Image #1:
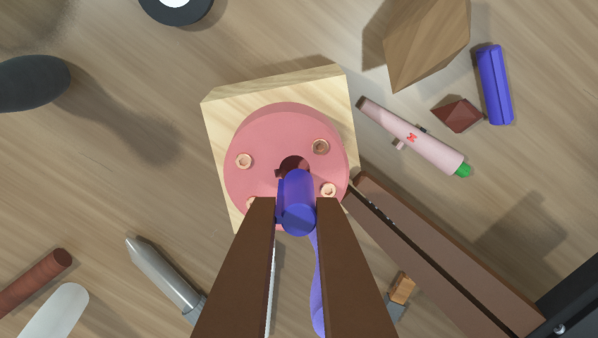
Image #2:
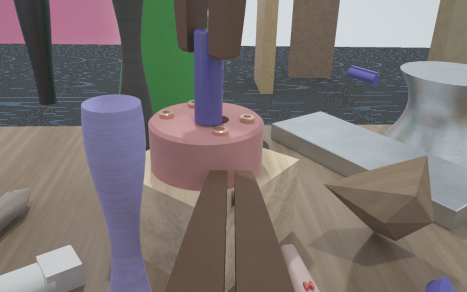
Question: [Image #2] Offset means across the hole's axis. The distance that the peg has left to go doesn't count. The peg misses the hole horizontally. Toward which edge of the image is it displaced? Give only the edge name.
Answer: left

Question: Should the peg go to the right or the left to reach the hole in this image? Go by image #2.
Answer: The right

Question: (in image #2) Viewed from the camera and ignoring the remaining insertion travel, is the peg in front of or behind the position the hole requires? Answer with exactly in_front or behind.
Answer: in_front

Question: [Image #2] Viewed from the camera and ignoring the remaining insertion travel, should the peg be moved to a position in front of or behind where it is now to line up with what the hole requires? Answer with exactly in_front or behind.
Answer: behind

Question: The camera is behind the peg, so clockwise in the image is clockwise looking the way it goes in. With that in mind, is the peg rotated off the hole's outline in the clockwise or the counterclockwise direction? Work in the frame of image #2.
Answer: It's rotated off in the clockwise direction.

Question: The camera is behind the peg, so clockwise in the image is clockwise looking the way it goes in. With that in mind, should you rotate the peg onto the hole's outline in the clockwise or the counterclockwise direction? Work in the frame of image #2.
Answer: Rotate it in the counterclockwise direction.

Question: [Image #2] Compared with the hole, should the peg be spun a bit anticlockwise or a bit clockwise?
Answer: anticlockwise
